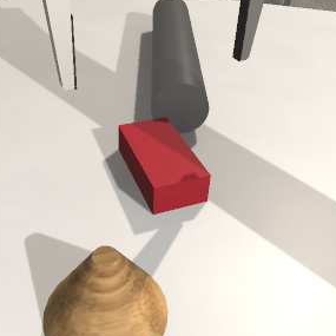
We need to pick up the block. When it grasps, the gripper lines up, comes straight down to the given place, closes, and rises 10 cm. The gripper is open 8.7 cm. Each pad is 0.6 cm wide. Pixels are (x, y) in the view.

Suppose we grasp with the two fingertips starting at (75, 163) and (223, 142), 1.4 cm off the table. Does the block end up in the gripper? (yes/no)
yes
